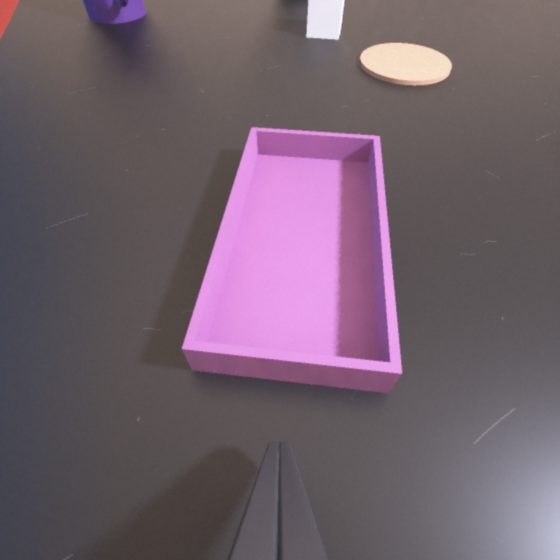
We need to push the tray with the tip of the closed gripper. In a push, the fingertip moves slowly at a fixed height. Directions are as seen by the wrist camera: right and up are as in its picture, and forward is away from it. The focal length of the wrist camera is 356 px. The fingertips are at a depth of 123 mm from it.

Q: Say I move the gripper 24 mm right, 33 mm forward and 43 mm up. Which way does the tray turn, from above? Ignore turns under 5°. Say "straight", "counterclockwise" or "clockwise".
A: counterclockwise

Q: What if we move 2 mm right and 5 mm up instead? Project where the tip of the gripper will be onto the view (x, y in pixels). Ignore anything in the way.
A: (283, 438)

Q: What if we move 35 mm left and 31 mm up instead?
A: (176, 363)

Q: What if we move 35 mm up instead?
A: (279, 350)
